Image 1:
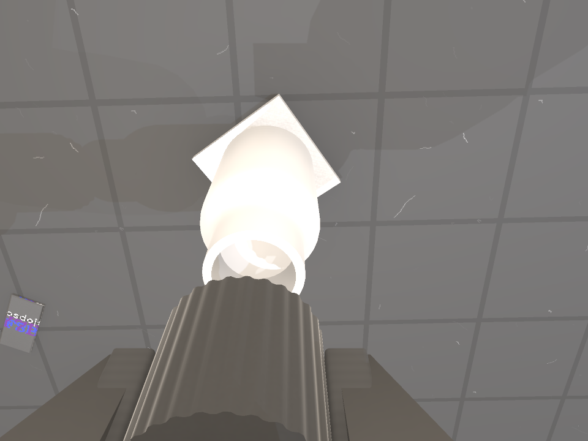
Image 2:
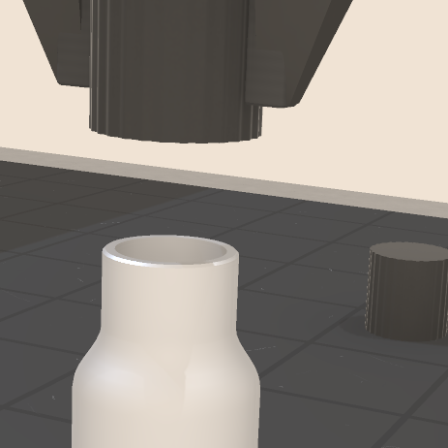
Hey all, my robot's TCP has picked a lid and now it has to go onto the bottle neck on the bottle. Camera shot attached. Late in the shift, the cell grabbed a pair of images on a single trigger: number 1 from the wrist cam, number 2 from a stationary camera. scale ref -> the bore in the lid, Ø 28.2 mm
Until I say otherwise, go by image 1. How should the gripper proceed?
It's lined up and straight, so push it straight on.
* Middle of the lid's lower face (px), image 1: (244, 340)
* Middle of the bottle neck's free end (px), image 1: (253, 276)
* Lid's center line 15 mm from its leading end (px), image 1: (236, 398)
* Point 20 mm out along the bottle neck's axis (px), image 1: (246, 329)
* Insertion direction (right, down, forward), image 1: [0.00, -0.46, 0.89]
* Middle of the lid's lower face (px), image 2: (176, 130)
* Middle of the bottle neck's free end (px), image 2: (171, 249)
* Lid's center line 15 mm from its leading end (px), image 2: (178, 51)
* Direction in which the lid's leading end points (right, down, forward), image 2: [-0.06, 0.97, 0.24]
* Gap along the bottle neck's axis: 23.2 mm
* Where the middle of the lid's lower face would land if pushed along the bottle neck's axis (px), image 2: (172, 249)
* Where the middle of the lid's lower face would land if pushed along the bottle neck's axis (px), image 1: (252, 277)
